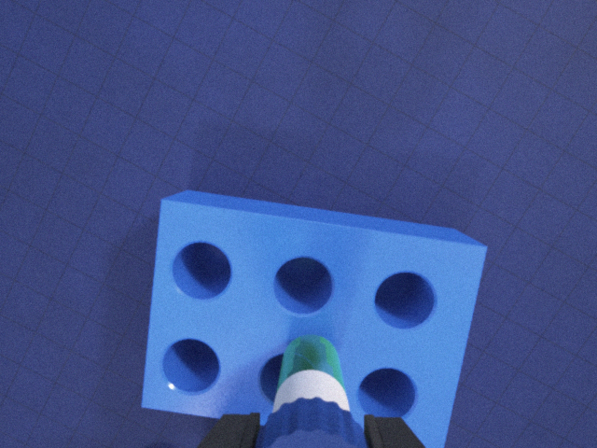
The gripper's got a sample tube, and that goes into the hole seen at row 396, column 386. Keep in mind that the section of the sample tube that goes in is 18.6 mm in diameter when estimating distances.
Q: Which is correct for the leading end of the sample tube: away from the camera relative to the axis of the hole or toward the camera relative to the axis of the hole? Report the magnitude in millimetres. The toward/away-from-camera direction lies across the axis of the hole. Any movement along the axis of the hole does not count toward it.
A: 19.7 mm toward

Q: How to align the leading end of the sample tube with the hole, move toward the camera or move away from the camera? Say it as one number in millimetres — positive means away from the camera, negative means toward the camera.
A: +19.7

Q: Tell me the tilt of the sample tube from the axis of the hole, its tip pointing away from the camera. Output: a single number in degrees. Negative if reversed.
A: +9

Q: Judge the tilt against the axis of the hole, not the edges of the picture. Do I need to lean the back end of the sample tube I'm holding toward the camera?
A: No.

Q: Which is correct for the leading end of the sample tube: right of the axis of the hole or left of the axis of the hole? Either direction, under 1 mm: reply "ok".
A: left

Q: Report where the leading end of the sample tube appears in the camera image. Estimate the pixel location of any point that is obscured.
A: [310, 361]

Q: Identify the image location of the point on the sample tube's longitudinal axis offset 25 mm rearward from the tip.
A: [311, 392]

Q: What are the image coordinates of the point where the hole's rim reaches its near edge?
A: [382, 369]

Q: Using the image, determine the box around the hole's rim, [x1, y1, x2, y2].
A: [358, 369, 415, 422]

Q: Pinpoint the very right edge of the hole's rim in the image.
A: [415, 391]

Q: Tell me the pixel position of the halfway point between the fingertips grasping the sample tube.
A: [311, 442]

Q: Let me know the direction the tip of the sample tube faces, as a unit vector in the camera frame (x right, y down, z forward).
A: [0.04, 0.00, 1.00]

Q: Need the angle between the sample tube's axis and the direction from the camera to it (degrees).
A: 19

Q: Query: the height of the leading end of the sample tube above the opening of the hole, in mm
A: 4.9

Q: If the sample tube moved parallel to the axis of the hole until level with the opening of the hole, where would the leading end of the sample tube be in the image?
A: [310, 354]
